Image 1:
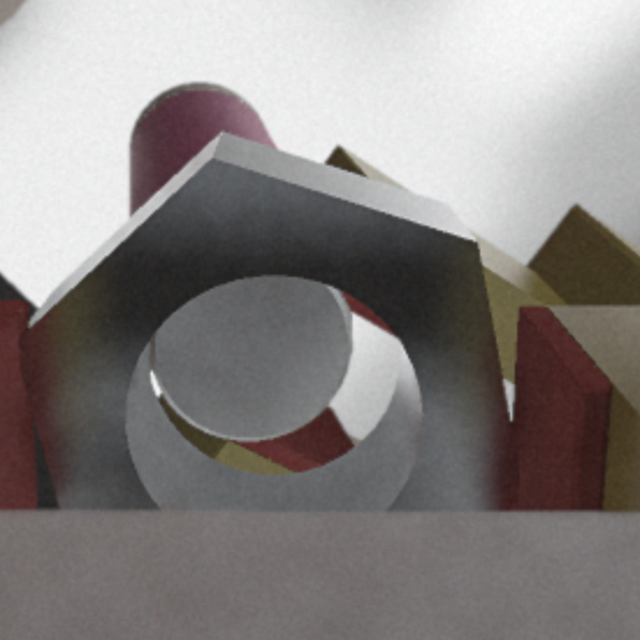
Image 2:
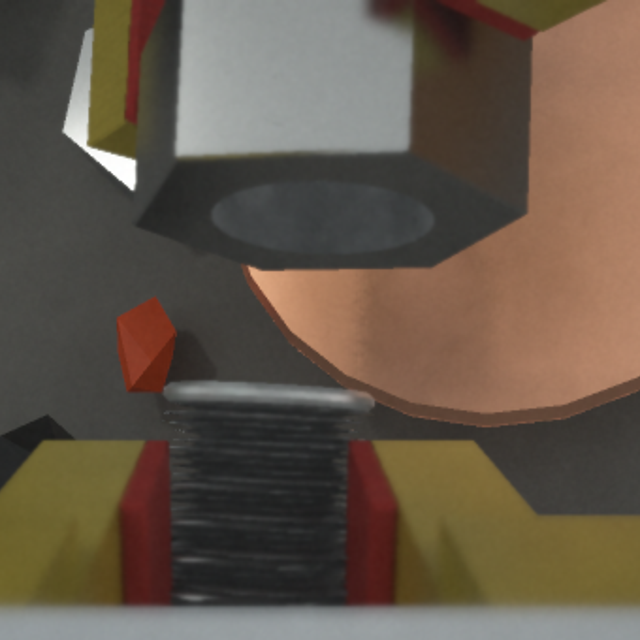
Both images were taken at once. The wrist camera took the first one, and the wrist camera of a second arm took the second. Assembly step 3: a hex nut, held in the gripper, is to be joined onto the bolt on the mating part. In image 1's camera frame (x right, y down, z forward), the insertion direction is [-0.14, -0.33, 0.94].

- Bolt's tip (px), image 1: (252, 348)
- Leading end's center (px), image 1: (275, 356)
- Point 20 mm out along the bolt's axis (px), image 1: (270, 412)
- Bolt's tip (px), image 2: (269, 389)
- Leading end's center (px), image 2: (321, 221)
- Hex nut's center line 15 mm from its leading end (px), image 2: (327, 90)
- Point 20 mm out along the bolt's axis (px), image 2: (279, 204)
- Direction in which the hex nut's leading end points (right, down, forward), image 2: [-0.04, 1.00, -0.07]
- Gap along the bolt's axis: 19 mm
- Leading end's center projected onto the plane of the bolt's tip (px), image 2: (312, 392)
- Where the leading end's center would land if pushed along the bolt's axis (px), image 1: (257, 301)

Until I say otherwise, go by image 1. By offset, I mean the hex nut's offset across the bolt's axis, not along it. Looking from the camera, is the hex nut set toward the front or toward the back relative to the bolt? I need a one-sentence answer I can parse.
It is set toward the front.

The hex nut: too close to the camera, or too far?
Too close

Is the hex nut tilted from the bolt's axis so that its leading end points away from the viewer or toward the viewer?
Away

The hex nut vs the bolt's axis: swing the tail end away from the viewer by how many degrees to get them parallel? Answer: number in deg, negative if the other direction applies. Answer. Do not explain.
5

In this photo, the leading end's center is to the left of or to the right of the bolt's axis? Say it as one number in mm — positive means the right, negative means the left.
2

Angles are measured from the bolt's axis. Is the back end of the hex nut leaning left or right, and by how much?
Left, 5°

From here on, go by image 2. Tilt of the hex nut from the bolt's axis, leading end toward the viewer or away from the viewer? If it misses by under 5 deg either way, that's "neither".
Toward
